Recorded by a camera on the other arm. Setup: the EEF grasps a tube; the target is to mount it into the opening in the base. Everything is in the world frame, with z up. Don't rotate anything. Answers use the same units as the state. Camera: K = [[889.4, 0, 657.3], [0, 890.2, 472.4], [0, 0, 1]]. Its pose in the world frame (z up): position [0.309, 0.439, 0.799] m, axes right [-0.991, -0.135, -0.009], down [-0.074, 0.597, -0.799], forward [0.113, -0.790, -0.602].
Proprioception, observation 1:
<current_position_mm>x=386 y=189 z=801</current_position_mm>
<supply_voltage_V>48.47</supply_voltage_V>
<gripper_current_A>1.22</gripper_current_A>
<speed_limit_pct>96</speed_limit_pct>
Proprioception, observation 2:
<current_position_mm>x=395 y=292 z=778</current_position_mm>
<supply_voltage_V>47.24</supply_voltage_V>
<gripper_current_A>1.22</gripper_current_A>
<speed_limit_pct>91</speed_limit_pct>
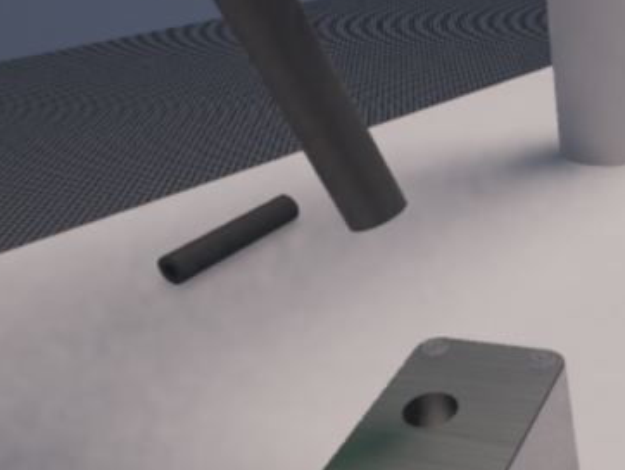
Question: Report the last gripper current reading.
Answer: 1.22 A

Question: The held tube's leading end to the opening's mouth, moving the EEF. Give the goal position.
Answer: x=393 y=291 z=734

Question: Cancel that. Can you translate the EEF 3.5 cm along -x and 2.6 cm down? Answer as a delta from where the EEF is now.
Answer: x=-35 y=0 z=-26

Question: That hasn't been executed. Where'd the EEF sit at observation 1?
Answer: x=386 y=189 z=801
